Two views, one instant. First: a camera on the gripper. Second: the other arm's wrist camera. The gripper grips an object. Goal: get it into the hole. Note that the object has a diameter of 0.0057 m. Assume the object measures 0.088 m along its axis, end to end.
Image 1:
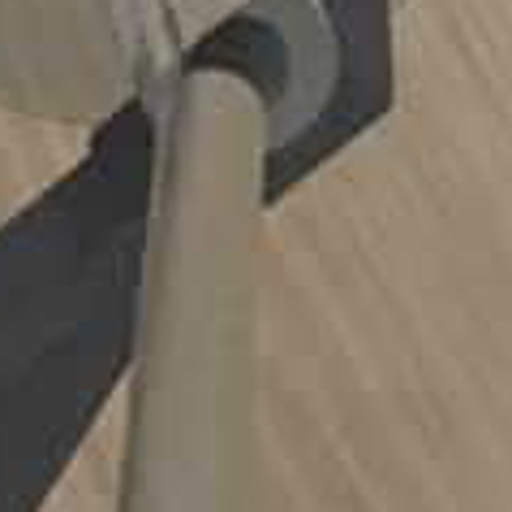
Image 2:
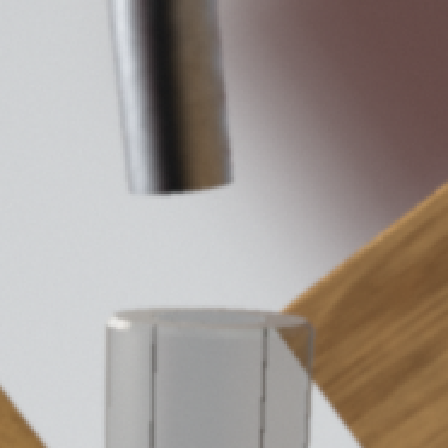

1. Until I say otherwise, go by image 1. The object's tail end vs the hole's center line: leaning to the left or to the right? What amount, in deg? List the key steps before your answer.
Tip at (212, 119)
30 mm back along its center line: (193, 384)
If it were straight, that would be at (297, 390)
The difference has a component of 96.3 px to the left
At about 22.1 px/mm, that's 96.3 / 22.1 = 4.4 mm
Its tail end leans asin(4.4 / 30) = 8° that way, so its tip points to the right
Answer: Left, 8°
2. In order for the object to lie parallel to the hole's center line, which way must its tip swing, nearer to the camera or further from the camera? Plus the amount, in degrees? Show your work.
Tip at (212, 119)
30 mm back along its center line: (193, 384)
If it were straight, that would be at (297, 390)
The difference has a component of 34.8 px nearer to the camera
At about 19.16 px/mm, that's 34.8 / 19.16 = 1.8 mm
Its tail end leans asin(1.8 / 30) = 3° that way, so its tip points further from the camera
Answer: Nearer, 3°
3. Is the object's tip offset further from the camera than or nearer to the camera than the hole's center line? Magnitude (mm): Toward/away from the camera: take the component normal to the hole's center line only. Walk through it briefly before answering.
Image 1: tip at (212, 119), hole at (236, 69)
Image 2: tip at (180, 186), hole at (210, 317)
Let g be the gap along the axis, d the offset away from image 1's camera, and s the offset to the right in image 1
s ≈ -2.2 mm
In image 1 it looks 2.1 mm out along the axis: 0.41 g + 0.91 d + 0.02 s = 2.1
In image 2 it looks 6.9 mm out along the axis: 0.99 g - 0.05 d + 0.09 s = 6.9
Solving: g = 7.1 mm, d = -0.9 mm
Answer: Nearer, 0.9 mm
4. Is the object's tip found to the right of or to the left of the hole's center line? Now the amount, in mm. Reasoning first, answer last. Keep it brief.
Tip at (212, 119), hole at (236, 69)
Gap along the axis ≈ 7.1 mm
Pushed straight in, it lands at (196, 68)
Its miss has a component of 38.5 px to the left
Scale that way ≈ 17.6 px/mm
Offset = 38.5 / 17.6 = 2.2 mm
Answer: Left, 2.2 mm
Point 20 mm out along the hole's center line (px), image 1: (290, 224)
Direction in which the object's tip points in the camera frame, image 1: [0.05, -0.48, 0.88]
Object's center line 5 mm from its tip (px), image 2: (171, 88)
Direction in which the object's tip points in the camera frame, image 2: [0.09, 0.92, 0.38]
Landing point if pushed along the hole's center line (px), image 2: (178, 319)
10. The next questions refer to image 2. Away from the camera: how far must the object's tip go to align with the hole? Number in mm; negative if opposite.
+1.5
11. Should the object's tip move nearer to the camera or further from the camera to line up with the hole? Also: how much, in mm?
Further, 1.5 mm
